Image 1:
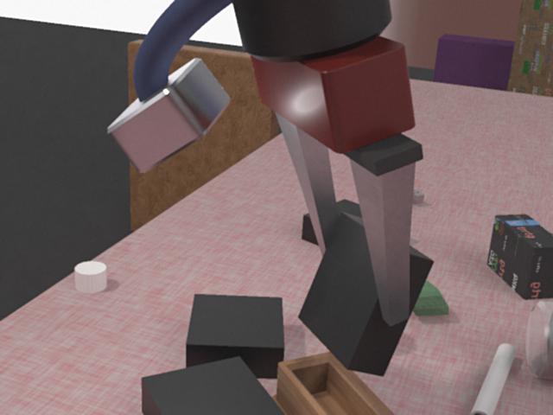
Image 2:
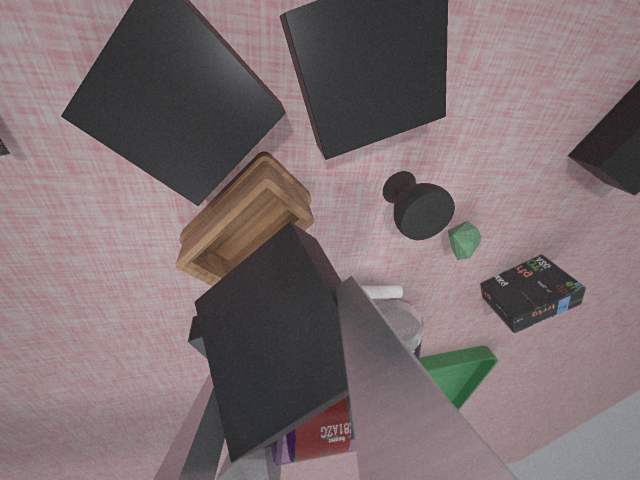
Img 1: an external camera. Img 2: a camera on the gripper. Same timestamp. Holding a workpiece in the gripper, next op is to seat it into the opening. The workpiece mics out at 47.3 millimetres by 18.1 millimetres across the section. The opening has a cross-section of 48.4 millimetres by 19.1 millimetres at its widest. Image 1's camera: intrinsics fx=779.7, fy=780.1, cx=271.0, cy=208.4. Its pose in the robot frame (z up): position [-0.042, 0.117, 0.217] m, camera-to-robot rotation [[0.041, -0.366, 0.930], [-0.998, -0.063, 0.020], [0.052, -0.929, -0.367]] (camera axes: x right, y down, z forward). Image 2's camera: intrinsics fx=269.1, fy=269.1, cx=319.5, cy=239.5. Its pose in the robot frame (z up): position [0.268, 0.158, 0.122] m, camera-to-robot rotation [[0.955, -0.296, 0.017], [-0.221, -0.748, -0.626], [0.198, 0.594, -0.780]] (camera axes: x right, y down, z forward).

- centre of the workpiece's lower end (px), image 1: [338, 345]
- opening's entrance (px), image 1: [336, 392]
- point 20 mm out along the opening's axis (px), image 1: [340, 351]
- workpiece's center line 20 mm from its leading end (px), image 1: [356, 303]
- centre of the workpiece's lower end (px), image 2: [256, 268]
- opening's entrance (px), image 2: [245, 243]
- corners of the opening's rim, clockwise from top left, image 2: [190, 265], [267, 193], [300, 221], [226, 284]
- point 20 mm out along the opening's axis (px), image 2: [244, 275]
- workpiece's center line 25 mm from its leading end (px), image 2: [280, 328]
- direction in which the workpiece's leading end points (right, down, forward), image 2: [-0.44, -0.73, 0.53]
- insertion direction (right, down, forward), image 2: [-0.20, -0.59, 0.78]
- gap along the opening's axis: 19.3 mm
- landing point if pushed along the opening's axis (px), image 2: [256, 238]
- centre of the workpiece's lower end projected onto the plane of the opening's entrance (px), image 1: [334, 384]
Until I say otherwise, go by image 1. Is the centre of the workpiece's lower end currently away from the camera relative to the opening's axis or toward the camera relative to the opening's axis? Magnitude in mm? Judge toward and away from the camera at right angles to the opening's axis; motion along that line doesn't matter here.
5.2 mm away
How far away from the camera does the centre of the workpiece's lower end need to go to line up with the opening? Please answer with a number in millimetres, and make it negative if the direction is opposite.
-5.2
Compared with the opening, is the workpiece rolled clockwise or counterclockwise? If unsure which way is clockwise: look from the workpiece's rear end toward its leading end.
clockwise
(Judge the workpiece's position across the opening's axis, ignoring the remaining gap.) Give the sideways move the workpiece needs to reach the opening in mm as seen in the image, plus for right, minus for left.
+1.2 mm
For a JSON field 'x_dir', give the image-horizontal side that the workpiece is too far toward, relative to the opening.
left
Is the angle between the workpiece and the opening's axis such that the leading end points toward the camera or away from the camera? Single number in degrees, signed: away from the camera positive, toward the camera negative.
-13
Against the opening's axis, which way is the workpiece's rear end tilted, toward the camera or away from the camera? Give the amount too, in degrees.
13° away
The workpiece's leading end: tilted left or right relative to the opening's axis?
left
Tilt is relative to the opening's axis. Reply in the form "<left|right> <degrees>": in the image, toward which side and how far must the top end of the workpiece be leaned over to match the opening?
left 17
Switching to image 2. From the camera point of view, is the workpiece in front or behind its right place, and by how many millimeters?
In front, 2.7 mm
